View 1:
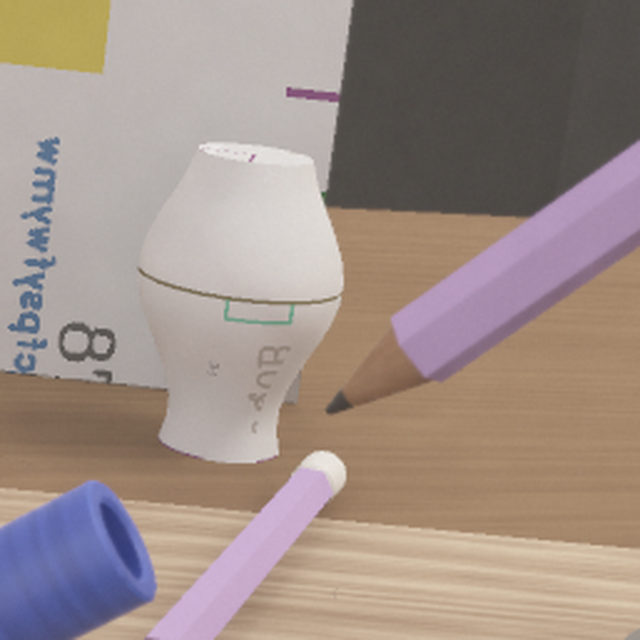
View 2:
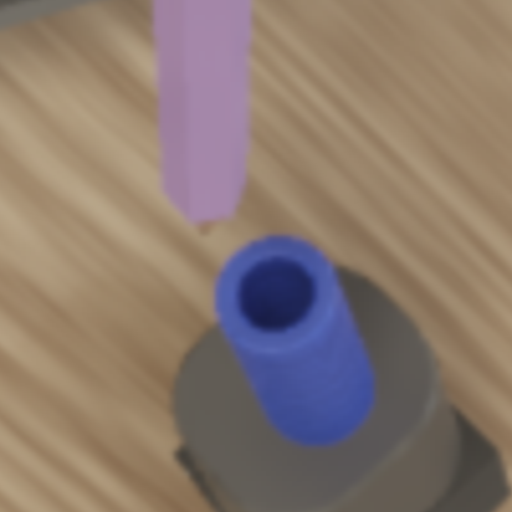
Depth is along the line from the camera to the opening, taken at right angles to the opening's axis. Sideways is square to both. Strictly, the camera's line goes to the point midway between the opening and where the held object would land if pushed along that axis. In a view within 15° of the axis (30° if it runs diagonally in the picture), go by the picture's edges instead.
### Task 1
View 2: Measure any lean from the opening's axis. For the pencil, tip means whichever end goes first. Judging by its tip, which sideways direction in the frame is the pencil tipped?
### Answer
Left
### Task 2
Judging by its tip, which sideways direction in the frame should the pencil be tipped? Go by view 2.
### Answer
Right
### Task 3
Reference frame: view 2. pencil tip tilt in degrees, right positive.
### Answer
-9.7
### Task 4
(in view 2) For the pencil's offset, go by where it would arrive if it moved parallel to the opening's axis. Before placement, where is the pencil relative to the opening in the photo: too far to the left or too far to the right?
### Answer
It's too far to the left.
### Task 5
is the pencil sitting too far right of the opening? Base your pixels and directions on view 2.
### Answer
no
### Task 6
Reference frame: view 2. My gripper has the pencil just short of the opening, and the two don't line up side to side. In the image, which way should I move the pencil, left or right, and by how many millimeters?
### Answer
Right, 4.0 mm
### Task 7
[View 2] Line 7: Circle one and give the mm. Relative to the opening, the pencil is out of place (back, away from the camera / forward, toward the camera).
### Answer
Forward, toward the camera, 2.4 mm
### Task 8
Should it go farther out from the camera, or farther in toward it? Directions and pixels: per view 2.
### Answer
Farther out from the camera, 2.4 mm.
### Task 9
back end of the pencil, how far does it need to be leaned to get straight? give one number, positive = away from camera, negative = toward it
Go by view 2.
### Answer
+6.8°
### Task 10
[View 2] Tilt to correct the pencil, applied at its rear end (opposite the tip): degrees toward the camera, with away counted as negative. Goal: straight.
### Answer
-6.8°
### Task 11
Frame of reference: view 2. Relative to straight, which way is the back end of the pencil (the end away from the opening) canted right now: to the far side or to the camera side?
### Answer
Camera side
